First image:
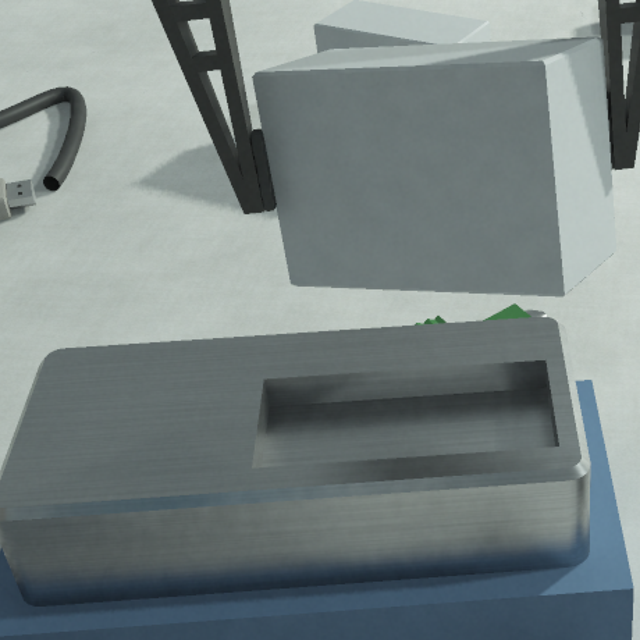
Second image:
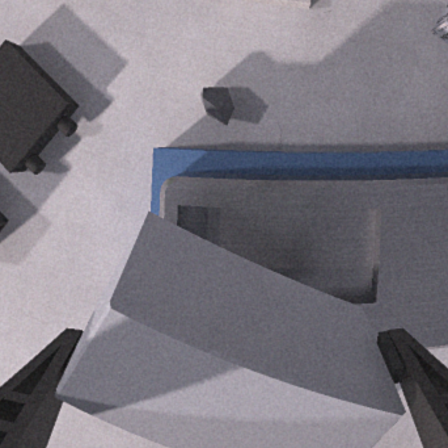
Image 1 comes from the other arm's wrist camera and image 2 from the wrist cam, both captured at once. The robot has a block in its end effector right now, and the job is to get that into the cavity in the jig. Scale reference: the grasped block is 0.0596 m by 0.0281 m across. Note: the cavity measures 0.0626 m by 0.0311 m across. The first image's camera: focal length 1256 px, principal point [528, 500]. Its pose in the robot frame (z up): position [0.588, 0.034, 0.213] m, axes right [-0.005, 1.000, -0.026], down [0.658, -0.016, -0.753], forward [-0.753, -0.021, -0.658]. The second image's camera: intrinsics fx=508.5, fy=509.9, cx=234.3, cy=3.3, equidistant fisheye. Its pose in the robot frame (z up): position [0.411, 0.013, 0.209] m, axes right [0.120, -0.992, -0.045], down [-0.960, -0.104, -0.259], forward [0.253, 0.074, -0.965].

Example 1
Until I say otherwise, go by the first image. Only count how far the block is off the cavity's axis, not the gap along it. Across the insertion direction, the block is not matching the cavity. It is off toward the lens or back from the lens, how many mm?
Back from the lens, 5.5 mm.

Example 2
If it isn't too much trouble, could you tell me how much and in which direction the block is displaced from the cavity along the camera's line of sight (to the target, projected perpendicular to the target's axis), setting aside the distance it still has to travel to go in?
5.5 mm away from the camera

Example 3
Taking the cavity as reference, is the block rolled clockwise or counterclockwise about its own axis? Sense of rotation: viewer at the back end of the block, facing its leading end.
Clockwise

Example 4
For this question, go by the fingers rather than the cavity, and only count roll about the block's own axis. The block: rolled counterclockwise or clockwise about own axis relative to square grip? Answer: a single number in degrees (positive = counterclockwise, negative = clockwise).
-29

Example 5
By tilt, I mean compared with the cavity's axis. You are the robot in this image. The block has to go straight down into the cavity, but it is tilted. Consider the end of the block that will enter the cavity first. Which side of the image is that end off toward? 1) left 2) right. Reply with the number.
2

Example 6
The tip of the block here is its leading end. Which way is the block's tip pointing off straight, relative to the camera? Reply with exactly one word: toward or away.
toward

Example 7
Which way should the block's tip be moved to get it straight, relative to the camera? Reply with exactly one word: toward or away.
away
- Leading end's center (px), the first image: [453, 270]
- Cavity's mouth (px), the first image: [406, 411]
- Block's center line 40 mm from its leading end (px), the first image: [427, 62]
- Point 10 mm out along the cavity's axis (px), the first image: [401, 372]
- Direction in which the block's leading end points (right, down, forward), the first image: [0.09, 0.89, 0.45]
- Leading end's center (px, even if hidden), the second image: [232, 305]
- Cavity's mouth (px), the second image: [278, 258]
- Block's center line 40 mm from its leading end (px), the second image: [230, 415]
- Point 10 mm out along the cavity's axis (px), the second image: [279, 266]
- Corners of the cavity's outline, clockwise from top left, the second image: [177, 205], [381, 208], [376, 303], [174, 299]
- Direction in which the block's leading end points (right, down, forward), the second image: [0.00, 0.01, 1.00]
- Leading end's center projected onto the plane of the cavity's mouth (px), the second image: [237, 275]
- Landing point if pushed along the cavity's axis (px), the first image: [462, 391]

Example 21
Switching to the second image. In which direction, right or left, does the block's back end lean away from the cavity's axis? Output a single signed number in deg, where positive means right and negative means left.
2

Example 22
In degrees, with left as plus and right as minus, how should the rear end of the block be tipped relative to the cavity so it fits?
+2°
